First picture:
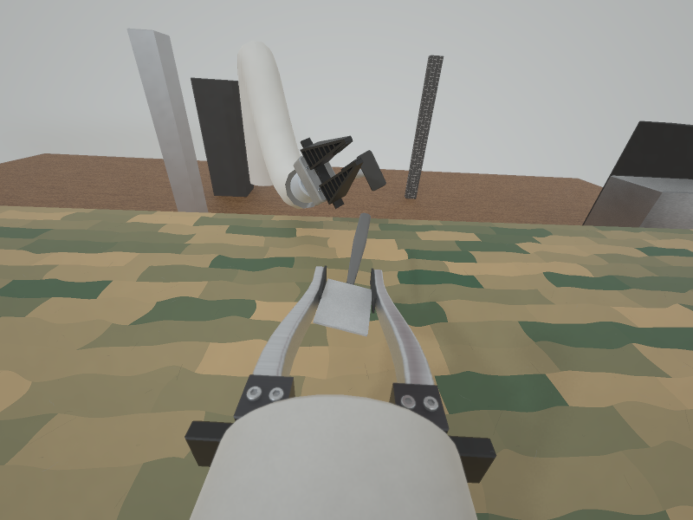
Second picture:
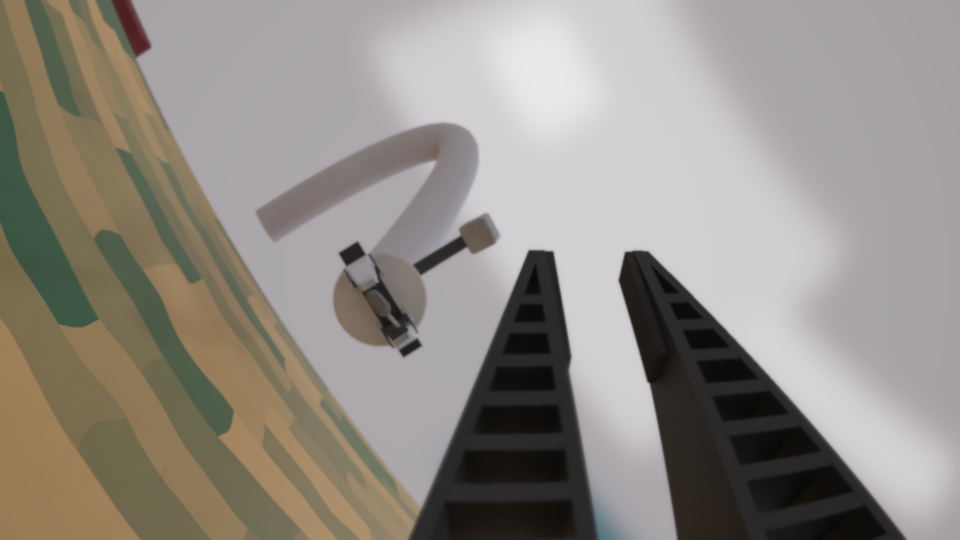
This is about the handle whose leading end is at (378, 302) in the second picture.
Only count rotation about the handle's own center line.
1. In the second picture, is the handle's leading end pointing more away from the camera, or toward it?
Toward
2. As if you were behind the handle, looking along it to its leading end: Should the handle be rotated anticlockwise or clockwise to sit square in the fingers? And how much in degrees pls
Anticlockwise, 9 deg
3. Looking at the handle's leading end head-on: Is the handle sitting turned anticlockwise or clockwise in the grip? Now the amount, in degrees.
Anticlockwise, 9 deg
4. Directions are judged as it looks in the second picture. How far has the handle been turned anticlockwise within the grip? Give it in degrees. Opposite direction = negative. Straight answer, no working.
9
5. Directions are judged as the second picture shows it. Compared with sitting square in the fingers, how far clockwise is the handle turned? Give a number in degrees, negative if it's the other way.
-9
